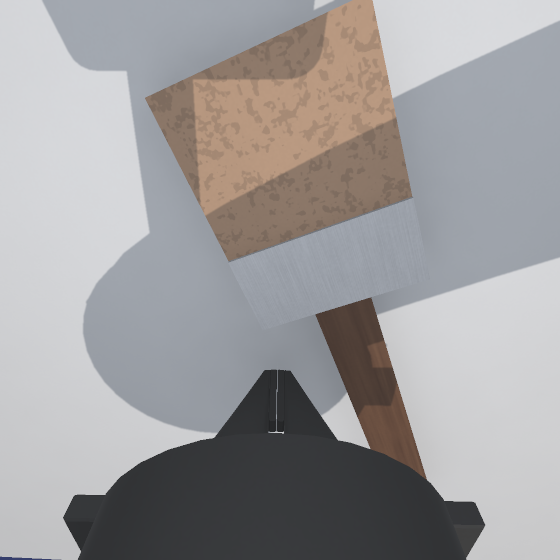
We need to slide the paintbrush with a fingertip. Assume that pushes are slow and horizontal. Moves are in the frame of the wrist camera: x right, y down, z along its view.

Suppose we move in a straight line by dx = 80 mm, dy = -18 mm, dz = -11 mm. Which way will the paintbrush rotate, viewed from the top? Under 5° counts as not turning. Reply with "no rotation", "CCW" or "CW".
CCW

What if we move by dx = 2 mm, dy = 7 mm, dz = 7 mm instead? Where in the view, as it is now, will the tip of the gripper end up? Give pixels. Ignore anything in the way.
[283, 389]
